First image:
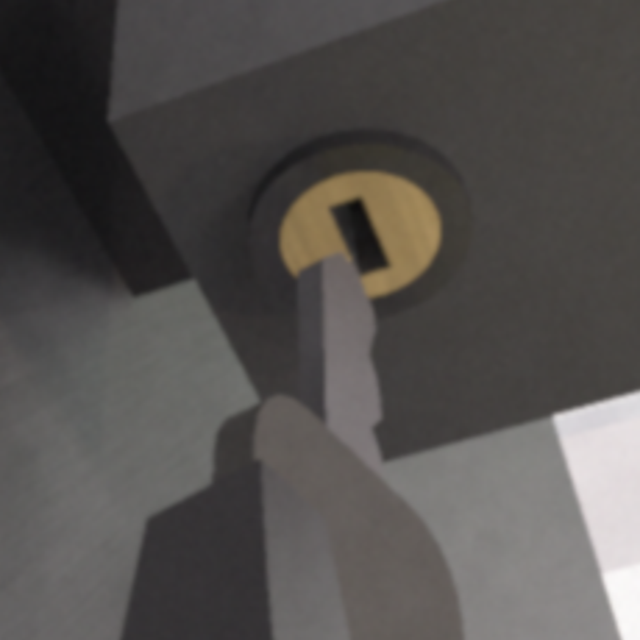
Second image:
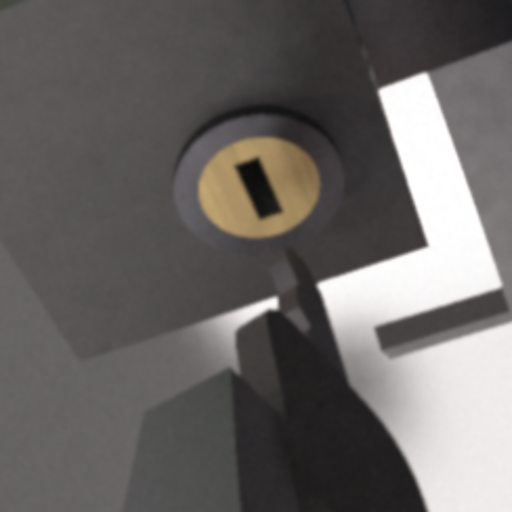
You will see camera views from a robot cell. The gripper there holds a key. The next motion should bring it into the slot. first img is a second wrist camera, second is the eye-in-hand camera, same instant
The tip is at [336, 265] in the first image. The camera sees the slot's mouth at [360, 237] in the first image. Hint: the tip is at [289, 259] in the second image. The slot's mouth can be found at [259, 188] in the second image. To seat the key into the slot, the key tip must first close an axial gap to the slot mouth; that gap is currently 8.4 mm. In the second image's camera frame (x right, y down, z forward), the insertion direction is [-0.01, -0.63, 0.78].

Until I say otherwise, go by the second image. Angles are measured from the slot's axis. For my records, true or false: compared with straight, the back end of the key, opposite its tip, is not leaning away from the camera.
True

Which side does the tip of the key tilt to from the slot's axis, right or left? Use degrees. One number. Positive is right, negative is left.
-3

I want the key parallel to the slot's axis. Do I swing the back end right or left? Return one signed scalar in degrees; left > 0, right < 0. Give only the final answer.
+3

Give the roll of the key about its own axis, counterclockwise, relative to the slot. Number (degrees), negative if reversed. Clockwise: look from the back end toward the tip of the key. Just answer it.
+15

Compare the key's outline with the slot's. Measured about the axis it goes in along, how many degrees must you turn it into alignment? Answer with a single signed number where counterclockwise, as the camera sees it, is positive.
-15 degrees

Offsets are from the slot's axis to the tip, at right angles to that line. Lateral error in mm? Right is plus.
2 mm

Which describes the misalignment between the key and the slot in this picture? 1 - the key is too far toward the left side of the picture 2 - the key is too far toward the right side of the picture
2

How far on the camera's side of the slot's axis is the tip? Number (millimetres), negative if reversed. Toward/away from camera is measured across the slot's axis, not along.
-4

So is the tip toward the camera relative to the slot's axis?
No
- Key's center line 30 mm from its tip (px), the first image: [347, 582]
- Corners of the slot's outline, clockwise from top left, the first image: [327, 206], [361, 195], [392, 266], [358, 277]
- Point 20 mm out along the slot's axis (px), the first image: [381, 400]
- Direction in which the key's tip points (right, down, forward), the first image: [0.06, -0.73, 0.68]
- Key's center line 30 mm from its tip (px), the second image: [340, 446]
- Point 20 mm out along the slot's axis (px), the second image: [274, 303]
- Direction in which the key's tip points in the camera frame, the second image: [-0.05, -0.56, 0.83]
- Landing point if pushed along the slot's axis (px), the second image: [282, 214]
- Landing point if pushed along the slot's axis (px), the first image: [329, 202]

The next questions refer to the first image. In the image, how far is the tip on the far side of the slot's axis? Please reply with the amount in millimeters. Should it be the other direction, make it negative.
-4

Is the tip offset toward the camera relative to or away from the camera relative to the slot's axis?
Toward

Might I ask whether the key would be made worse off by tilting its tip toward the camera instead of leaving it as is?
Yes

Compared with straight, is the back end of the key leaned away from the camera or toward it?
Away from the camera
